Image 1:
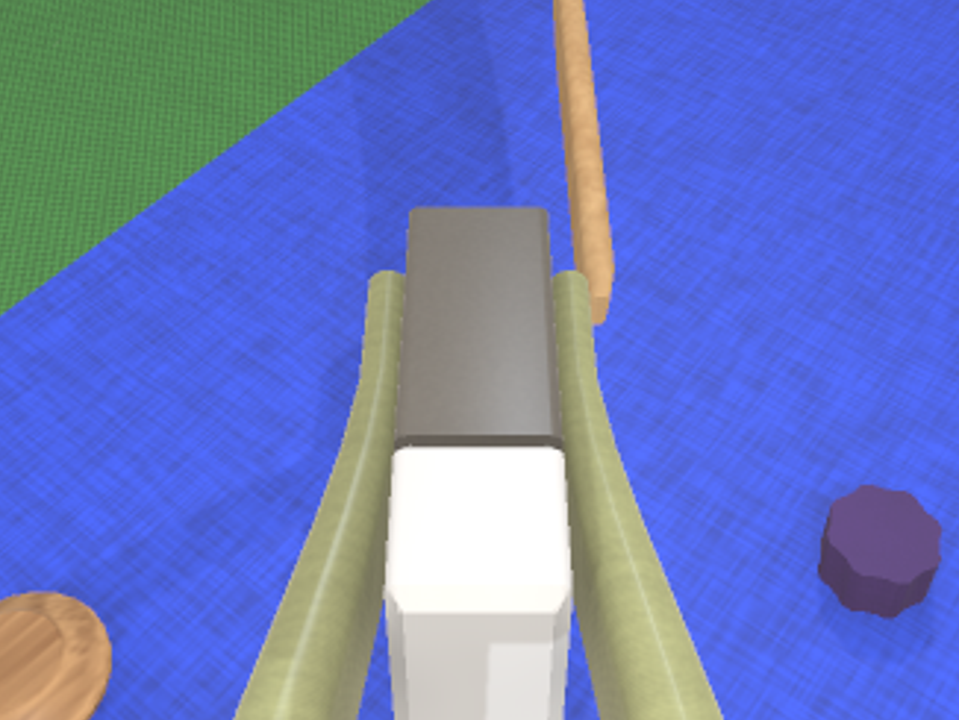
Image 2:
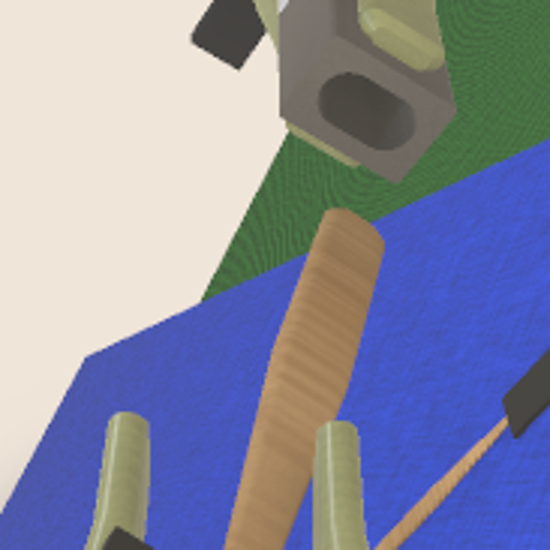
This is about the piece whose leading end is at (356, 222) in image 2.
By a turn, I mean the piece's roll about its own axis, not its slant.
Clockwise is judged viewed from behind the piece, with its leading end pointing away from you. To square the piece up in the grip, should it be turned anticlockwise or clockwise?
anticlockwise
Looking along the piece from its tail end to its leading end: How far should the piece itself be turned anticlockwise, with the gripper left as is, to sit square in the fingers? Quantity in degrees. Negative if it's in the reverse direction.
29
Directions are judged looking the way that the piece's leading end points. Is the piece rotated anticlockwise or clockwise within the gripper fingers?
clockwise
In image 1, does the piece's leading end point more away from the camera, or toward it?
toward
